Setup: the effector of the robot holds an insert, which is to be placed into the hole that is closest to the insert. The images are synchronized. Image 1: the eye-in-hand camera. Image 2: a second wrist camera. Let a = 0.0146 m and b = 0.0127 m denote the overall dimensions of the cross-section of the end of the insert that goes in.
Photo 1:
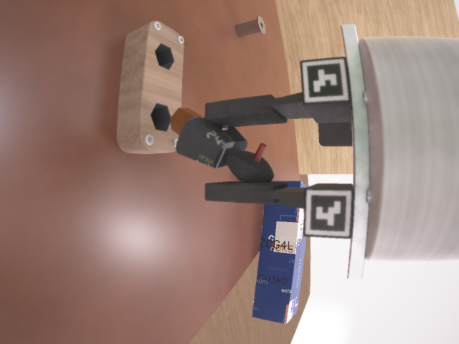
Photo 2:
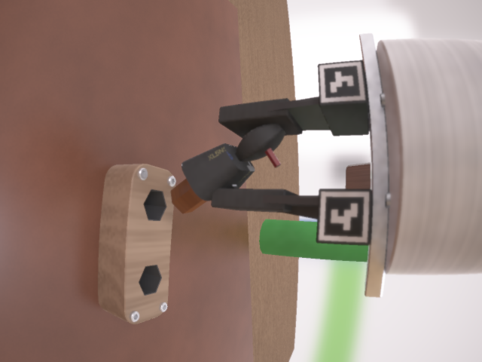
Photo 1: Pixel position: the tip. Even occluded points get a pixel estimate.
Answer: (179, 118)
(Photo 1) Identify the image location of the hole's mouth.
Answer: (161, 117)
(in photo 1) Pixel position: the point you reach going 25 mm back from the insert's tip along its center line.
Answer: (213, 141)
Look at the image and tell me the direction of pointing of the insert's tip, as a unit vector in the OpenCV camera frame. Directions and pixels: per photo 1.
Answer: [-0.75, -0.55, 0.37]
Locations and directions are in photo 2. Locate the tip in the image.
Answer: (180, 202)
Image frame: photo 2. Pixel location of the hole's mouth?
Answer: (155, 205)
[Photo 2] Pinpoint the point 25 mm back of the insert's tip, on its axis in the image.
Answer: (220, 172)
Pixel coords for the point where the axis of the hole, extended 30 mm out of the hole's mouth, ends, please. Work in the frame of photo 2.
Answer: (206, 209)
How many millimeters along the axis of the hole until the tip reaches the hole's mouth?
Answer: 15 mm
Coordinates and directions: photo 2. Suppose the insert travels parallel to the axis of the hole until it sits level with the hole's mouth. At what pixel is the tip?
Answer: (157, 200)
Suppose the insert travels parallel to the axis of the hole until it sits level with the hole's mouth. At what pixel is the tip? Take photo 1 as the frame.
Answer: (159, 121)
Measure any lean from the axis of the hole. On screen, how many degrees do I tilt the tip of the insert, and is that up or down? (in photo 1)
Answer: 33°, down
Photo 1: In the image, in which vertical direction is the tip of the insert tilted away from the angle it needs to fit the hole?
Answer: Up
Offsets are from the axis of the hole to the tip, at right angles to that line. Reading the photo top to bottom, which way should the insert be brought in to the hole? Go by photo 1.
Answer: Toward the top
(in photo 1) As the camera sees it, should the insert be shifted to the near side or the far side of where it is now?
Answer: the far side
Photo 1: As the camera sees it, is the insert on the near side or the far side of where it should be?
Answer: the near side
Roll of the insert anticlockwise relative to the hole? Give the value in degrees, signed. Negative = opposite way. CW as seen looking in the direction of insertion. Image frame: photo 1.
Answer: 10
